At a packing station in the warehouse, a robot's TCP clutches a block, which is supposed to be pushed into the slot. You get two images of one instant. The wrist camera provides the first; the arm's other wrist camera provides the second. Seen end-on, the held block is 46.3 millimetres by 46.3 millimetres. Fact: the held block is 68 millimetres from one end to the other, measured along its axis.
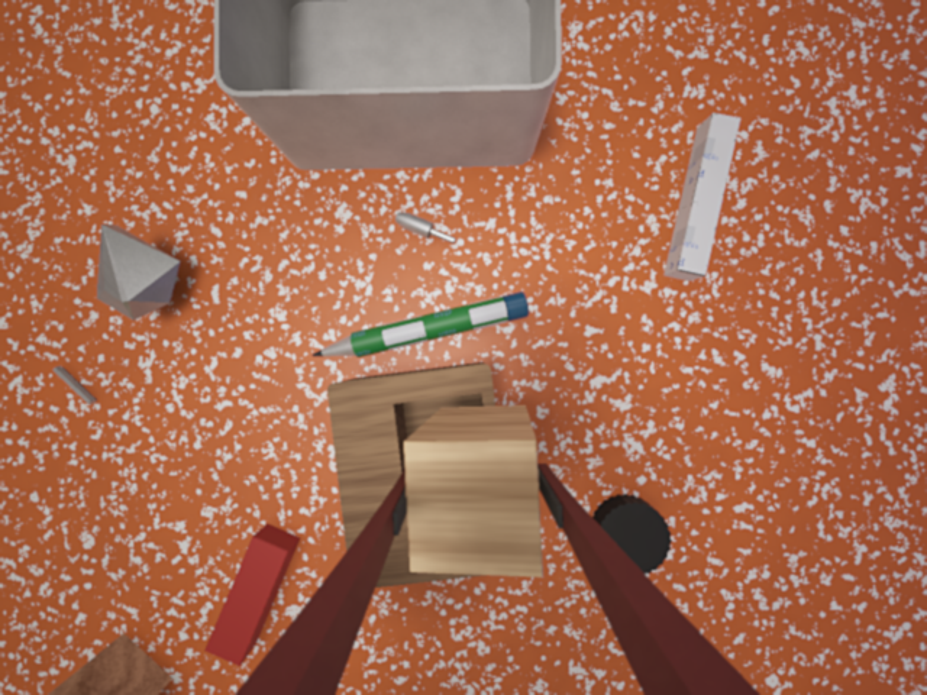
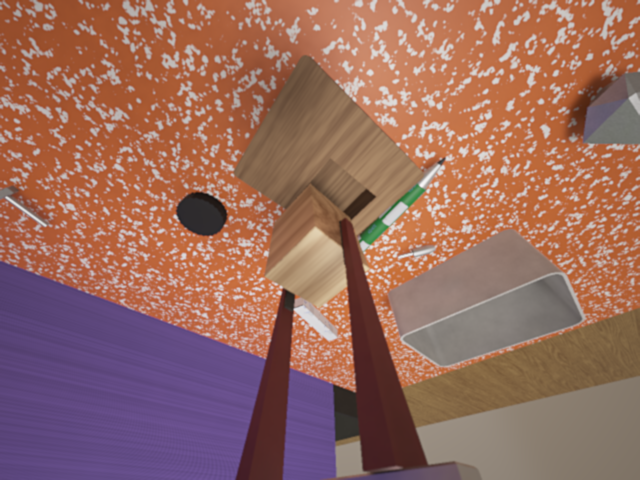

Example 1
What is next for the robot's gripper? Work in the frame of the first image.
Swing the block's rear end 7° right, pivoting on its leading end. Twist it 4° counterclockwise, as seen from its rear end. Shift the block 23.7 mm left. Then guide it straight in.
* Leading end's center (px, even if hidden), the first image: (484, 448)
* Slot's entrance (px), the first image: (442, 442)
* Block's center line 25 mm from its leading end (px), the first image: (481, 464)
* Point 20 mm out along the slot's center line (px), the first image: (439, 453)
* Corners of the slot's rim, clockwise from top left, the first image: (393, 403), (481, 392), (492, 482), (404, 492)
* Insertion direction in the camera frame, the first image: [0.02, 0.01, 1.00]
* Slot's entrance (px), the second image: (333, 200)
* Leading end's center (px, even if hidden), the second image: (312, 220)
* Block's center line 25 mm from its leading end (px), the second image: (313, 235)
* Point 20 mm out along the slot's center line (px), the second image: (334, 213)
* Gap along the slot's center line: 6.2 mm
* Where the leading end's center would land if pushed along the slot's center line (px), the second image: (312, 216)
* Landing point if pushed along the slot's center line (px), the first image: (484, 445)
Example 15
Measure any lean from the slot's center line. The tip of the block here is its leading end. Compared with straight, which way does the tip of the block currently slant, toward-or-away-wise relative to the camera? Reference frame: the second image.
Away from the camera
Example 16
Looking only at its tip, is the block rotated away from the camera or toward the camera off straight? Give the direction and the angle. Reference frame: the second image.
Away from the camera, 5°
